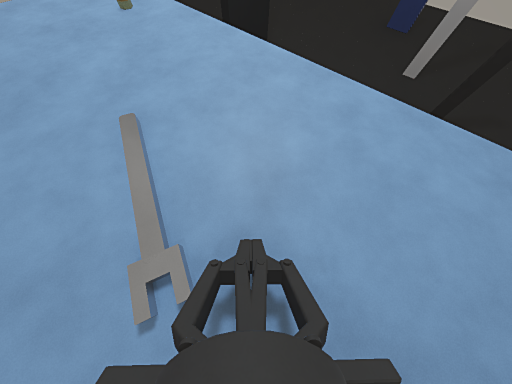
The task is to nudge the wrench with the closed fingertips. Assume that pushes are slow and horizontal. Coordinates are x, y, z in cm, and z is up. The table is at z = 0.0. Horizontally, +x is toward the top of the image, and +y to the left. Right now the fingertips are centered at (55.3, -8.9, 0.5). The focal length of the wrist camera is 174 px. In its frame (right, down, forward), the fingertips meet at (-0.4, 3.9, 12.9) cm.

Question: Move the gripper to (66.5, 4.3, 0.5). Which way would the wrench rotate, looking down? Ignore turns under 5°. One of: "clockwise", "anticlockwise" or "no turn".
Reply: anticlockwise

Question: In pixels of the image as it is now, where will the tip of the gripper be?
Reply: (122, 130)
